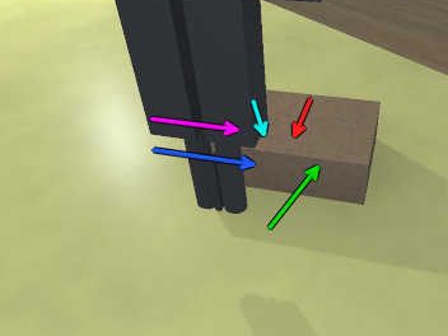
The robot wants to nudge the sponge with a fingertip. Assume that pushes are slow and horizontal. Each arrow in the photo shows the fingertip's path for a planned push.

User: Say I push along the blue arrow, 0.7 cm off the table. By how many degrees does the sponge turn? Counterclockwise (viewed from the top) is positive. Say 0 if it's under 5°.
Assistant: 17
